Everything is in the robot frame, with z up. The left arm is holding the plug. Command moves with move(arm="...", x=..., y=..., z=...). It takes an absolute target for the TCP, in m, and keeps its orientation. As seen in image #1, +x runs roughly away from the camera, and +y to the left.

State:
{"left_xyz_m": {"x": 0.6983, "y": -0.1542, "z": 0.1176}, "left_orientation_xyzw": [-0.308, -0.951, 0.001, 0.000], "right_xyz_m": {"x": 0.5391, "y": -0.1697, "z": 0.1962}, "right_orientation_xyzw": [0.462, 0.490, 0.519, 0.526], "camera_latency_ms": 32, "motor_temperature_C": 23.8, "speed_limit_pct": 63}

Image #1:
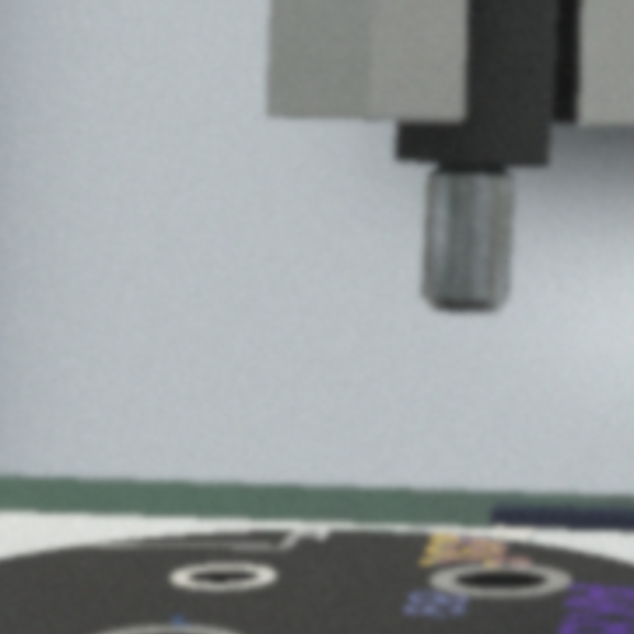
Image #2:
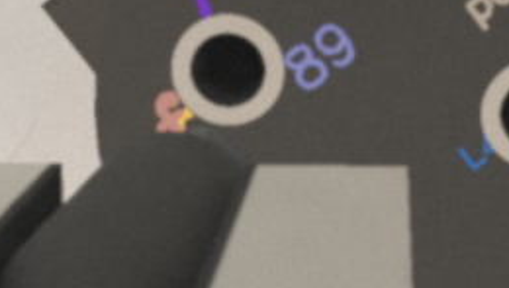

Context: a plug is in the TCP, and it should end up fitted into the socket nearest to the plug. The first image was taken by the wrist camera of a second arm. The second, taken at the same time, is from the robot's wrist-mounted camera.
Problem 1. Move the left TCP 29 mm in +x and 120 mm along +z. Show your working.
Now at {"x": 0.6983, "y": -0.1542, "z": 0.1176}
Move by {"x": 0.0290, "y": 0.0000, "z": 0.1200}
x: 0.6983 + 0.0290 = 0.7273
y: -0.1542 + 0.0000 = -0.1542
z: 0.1176 + 0.1200 = 0.2376
So: move(arm="left", x=0.7273, y=-0.1542, z=0.2376)
